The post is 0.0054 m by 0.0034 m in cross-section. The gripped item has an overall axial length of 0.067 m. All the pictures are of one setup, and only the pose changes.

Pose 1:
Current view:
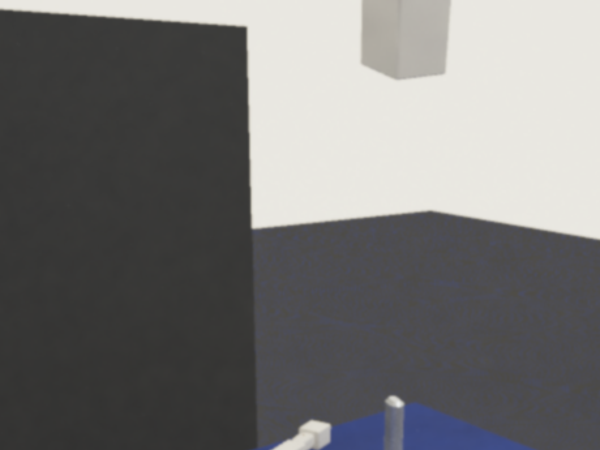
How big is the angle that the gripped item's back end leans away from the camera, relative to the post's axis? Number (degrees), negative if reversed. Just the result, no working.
-14.2
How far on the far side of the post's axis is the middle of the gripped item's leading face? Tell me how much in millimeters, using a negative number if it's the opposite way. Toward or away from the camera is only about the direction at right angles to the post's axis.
+1.1
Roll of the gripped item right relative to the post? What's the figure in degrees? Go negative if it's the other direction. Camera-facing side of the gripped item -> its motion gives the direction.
+7.8
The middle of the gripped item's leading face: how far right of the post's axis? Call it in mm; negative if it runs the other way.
-0.6
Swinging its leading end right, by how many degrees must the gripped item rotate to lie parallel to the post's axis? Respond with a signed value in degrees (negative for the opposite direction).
+1.0
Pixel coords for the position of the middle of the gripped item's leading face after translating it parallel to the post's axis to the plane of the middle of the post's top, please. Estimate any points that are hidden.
(392, 397)

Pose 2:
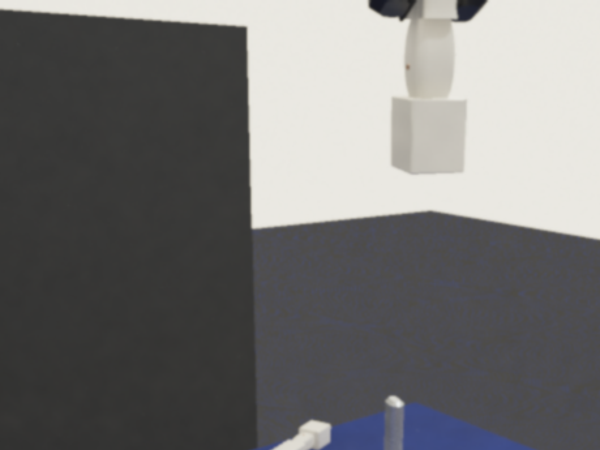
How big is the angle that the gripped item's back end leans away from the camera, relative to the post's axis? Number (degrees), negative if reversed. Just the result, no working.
-2.1
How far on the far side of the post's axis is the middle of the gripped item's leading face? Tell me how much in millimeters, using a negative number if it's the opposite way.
+5.7
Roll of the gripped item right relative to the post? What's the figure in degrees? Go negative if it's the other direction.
-7.0
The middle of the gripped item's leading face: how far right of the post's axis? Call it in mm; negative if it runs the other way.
+5.2
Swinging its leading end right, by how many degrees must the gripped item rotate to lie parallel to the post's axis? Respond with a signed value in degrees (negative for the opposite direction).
-0.9
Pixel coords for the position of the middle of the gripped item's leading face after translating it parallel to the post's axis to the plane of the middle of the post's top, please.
(417, 391)

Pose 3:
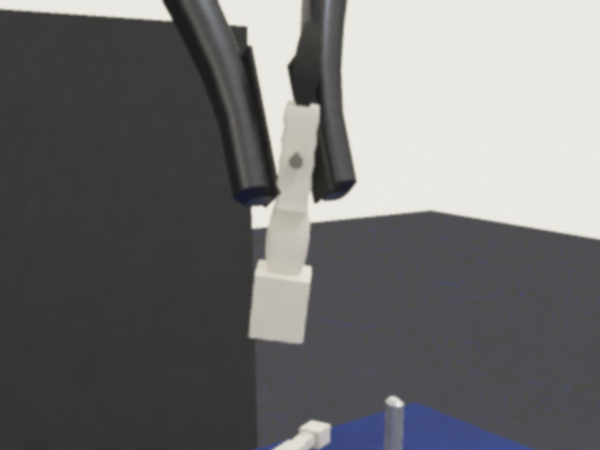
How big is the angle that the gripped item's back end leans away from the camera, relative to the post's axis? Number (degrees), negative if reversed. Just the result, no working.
-2.9
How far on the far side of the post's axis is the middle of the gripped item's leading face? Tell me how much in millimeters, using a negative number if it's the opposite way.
+11.0
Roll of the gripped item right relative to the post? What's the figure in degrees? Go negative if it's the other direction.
-20.5
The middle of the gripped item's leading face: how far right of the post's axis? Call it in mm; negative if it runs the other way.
-27.3
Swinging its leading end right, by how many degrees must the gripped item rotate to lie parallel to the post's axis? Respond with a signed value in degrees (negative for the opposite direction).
+7.2
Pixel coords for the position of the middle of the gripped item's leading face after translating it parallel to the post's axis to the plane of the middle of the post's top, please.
(277, 382)

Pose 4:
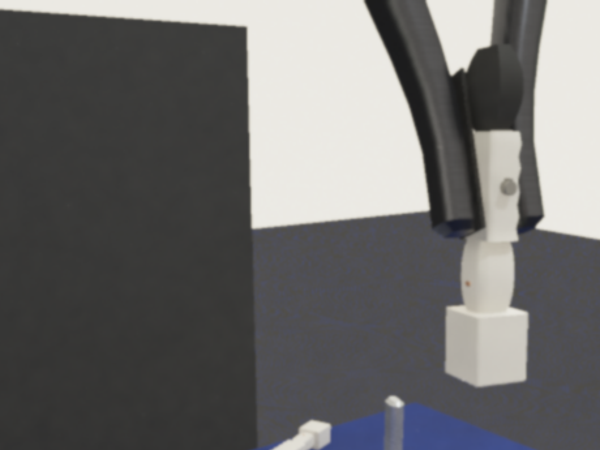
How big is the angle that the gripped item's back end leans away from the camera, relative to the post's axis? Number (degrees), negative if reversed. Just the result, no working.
+4.2
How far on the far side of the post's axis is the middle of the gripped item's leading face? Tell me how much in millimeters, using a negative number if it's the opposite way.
-5.8
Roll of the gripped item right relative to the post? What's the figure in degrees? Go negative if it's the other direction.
0.0
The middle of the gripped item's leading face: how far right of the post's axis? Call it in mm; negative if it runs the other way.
+19.7
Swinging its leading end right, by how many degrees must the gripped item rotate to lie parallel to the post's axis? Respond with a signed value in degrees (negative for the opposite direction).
-2.1
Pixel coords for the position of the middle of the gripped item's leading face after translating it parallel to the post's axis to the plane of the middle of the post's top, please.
(482, 412)

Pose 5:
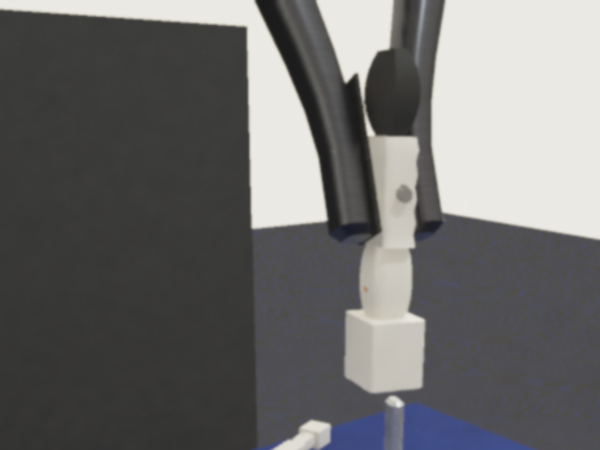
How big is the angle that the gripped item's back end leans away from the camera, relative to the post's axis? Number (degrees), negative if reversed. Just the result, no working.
+2.7
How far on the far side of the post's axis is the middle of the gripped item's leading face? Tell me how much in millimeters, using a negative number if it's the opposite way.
-8.8
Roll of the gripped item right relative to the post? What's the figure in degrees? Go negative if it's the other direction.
+1.0
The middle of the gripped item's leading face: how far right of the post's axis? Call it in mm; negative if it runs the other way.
-2.8
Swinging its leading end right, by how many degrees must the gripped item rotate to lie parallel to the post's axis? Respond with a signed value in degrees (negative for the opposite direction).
+0.1
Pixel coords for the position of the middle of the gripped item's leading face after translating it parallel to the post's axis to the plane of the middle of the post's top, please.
(381, 412)

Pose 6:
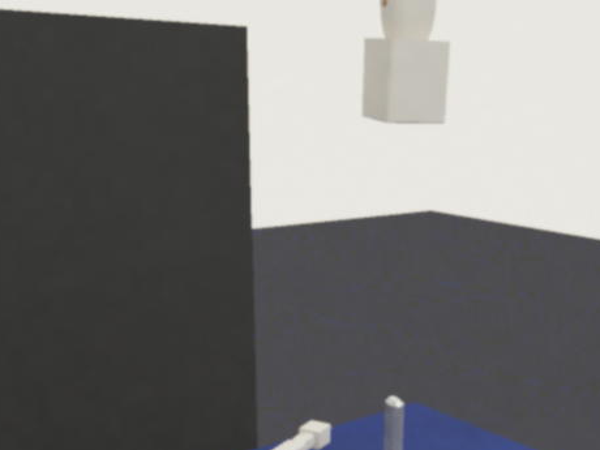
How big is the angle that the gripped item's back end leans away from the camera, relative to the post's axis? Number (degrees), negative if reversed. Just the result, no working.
-2.3
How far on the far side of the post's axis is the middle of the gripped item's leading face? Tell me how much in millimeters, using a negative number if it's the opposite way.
-9.5
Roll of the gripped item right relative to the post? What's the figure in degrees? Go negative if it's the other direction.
-2.6
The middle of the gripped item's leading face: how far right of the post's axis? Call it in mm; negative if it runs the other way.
-0.3
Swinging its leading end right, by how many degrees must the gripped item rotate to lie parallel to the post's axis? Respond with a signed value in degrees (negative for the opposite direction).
+1.0
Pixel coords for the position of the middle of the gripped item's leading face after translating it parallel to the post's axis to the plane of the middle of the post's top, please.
(393, 413)

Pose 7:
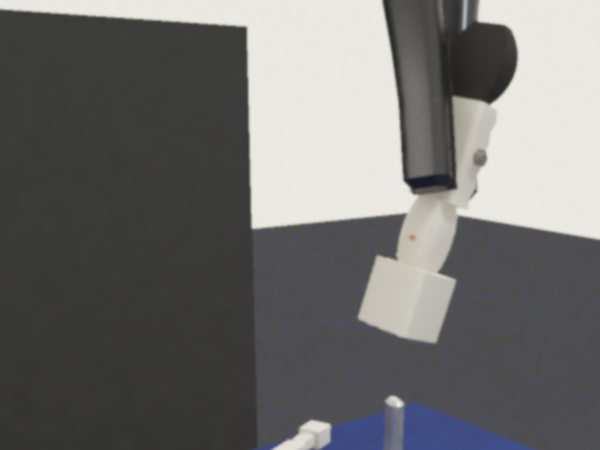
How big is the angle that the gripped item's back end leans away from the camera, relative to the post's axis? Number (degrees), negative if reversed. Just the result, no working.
+9.1
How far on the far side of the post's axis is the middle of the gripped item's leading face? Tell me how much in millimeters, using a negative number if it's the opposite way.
0.0
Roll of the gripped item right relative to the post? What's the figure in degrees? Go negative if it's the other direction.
+24.6
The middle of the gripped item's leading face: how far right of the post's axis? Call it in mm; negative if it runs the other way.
-0.1
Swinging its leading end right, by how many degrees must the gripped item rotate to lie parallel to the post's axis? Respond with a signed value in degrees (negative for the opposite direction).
+15.6
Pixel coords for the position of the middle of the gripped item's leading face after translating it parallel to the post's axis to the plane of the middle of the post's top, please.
(394, 399)

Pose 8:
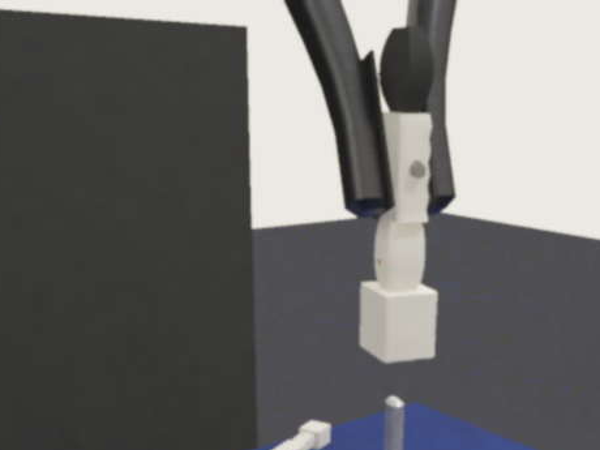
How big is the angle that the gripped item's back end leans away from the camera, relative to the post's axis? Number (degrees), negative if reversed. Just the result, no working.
0.0
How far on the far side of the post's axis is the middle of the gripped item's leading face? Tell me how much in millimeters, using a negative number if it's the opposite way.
0.0
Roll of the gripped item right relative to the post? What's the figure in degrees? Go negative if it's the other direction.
0.0
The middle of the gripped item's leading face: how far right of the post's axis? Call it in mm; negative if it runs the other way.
0.0
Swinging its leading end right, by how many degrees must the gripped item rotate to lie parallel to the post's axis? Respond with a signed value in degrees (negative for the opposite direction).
0.0
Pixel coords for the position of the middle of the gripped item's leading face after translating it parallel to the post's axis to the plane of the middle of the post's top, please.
(394, 399)
